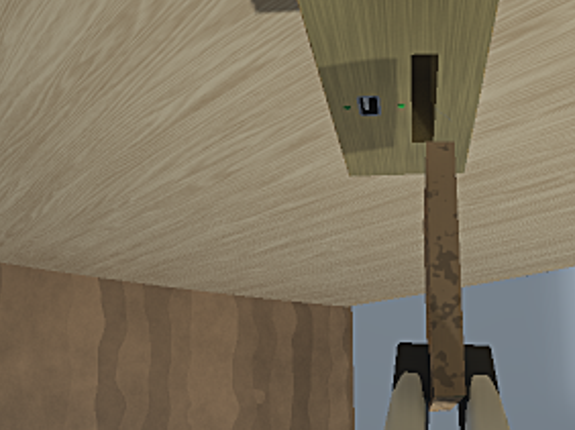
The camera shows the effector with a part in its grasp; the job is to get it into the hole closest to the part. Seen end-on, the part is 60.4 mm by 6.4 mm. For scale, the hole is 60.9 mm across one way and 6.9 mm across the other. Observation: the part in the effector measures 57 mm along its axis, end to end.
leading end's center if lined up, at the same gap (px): (427, 193)

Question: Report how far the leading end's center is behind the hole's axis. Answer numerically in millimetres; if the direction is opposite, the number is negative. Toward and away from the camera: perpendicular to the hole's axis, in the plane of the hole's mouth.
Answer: -4

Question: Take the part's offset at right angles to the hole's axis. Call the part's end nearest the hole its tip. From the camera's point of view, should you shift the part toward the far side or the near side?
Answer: The far side
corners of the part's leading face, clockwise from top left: (426, 141), (454, 140), (444, 224), (423, 225)
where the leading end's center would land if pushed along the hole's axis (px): (432, 98)
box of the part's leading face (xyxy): [423, 140, 454, 225]
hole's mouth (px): (423, 104)
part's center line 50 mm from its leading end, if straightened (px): (444, 379)
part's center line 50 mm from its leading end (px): (443, 378)
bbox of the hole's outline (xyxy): [410, 53, 438, 142]
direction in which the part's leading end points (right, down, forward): [-0.03, -0.93, 0.38]

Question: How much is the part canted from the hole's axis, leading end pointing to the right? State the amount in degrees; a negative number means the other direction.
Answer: 0.3
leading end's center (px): (436, 189)

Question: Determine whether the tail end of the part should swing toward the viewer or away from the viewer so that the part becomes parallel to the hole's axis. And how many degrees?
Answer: away, 4.4°

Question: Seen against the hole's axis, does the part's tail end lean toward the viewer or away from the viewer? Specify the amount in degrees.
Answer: toward, 4.4°
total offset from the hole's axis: 4 mm
